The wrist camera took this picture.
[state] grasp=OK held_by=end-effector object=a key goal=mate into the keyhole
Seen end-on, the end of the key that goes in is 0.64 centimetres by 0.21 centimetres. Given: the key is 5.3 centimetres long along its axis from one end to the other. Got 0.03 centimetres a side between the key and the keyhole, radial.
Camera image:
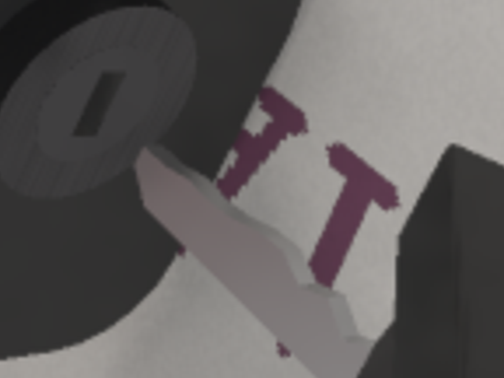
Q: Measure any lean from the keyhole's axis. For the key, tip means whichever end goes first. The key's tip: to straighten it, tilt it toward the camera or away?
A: Away, by 3°.
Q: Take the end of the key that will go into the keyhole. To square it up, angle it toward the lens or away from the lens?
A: Away from the lens
